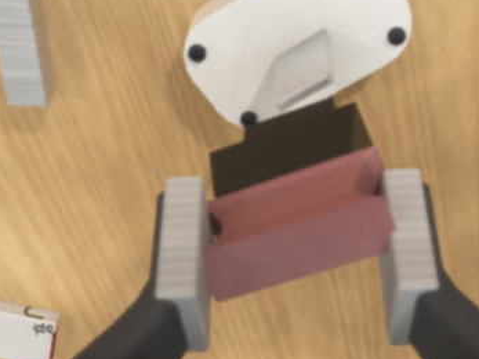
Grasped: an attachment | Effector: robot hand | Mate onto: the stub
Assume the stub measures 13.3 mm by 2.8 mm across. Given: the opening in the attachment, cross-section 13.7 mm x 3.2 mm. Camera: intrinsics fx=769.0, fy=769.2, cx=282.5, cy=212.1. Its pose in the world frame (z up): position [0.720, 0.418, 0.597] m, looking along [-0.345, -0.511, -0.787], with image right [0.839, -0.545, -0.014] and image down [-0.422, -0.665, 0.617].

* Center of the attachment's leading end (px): (295, 128)
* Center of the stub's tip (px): (303, 94)
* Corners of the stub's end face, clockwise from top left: (277, 105), (326, 77), (330, 82), (281, 109)
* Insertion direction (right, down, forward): [0.01, -0.62, 0.79]
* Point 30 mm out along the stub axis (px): (305, 178)
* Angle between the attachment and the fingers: 15 deg
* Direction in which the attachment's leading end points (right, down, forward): [0.01, -0.62, 0.79]
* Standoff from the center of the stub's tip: 10.8 mm
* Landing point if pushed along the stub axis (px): (295, 100)
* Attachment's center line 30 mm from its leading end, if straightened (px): (295, 223)
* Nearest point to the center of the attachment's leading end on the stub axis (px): (304, 121)
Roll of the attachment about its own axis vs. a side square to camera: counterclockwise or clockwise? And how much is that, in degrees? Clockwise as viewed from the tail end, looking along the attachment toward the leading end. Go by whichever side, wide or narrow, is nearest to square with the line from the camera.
Counterclockwise, 22 deg
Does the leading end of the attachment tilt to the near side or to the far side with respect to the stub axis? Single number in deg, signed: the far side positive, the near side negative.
0
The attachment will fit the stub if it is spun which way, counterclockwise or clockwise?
counterclockwise
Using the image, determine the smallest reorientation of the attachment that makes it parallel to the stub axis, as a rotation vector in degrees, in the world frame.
[0, 0, 0]
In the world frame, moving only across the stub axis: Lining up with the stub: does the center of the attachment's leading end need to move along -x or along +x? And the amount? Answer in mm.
+x, 2.3 mm
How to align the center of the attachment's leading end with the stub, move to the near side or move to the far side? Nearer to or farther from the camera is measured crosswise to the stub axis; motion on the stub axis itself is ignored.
Near side
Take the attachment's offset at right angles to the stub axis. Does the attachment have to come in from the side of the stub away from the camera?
Yes
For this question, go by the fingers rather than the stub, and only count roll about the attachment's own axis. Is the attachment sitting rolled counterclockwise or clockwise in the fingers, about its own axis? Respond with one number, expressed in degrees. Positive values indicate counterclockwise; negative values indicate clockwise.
21
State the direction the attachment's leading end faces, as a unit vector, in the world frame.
[0.00, 0.00, -1.00]
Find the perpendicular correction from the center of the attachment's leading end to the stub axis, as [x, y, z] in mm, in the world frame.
[2.3, 0.4, 0.0]
